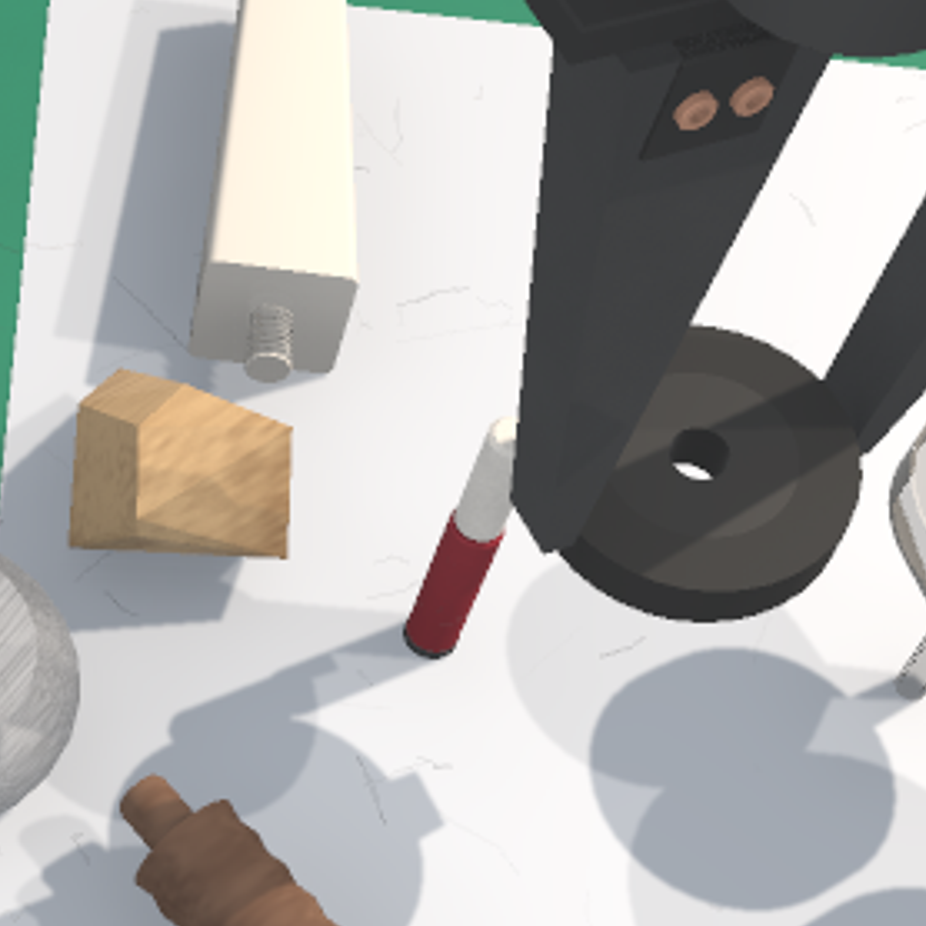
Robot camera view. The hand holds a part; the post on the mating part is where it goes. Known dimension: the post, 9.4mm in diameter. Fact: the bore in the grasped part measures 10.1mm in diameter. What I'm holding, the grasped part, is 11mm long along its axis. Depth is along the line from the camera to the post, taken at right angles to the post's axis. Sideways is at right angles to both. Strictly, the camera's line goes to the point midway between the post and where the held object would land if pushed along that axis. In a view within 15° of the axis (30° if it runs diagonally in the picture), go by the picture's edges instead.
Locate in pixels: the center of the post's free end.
[515, 434]

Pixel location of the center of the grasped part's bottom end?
[686, 489]

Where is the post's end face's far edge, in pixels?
[522, 420]

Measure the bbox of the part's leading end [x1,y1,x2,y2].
[531, 362, 843, 624]

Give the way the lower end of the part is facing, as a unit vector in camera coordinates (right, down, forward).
[0.04, 0.49, 0.87]

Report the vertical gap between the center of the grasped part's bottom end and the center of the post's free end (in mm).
10.0 mm

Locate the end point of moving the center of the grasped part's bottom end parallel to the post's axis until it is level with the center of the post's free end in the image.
[667, 522]

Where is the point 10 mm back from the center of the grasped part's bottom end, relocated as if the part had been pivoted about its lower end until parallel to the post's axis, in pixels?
[704, 454]

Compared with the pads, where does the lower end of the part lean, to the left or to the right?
Right

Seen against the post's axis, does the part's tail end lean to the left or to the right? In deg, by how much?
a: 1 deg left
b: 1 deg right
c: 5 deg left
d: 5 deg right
c

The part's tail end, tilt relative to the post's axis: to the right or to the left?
Left

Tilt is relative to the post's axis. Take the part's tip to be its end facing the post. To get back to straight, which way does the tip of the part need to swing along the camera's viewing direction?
Toward the camera

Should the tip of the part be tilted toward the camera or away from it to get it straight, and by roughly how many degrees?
Toward the camera, 6°

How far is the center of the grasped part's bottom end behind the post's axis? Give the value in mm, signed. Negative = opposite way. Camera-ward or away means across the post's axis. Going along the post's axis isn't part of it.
-3.9

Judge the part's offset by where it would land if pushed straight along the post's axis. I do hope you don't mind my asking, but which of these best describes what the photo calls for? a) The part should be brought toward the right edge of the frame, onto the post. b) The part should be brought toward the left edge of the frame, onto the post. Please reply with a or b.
b
